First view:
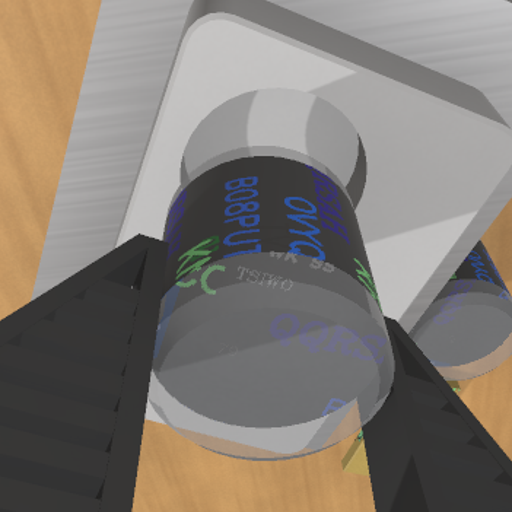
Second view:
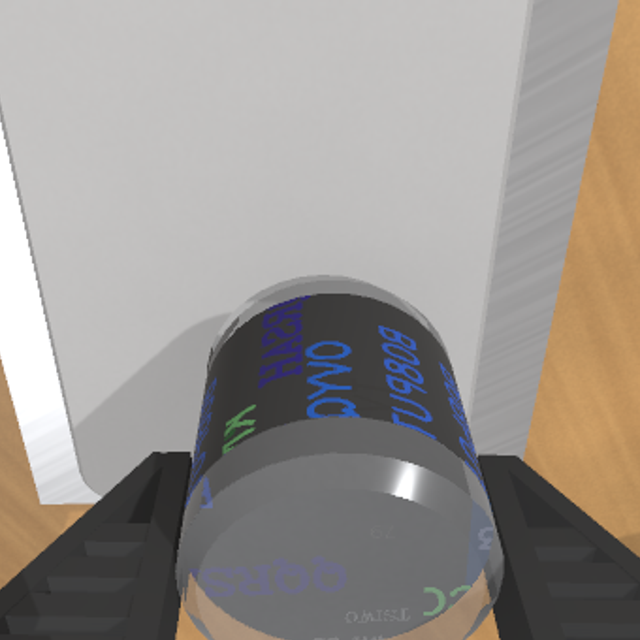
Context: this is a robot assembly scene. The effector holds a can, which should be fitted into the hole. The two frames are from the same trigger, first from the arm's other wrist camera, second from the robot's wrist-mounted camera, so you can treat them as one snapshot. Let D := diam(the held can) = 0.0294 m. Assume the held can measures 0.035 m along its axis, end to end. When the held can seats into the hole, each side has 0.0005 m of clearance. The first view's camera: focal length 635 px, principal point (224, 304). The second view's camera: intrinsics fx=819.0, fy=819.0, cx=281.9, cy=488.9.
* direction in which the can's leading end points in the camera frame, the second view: [0.02, -0.63, 0.77]
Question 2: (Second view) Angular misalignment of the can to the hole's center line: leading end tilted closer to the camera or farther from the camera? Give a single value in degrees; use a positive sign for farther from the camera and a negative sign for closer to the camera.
0
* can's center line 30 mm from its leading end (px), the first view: (266, 360)
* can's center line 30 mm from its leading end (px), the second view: (337, 557)
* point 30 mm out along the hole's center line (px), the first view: (282, 293)
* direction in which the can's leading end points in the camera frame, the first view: [0.02, -0.63, 0.77]
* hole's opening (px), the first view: (272, 179)
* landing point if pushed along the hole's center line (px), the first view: (258, 201)
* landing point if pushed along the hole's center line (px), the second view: (326, 352)
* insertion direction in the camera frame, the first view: [0.02, -0.63, 0.77]
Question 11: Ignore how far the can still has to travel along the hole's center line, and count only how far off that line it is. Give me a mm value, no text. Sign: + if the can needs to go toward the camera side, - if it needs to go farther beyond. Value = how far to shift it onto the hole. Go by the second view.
-4.5
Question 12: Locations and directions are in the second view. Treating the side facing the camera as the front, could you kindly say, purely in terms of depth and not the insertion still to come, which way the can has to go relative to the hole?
Toward the back
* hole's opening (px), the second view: (321, 382)
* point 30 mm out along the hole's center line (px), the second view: (326, 535)
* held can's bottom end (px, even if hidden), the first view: (259, 226)
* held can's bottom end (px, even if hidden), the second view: (328, 385)
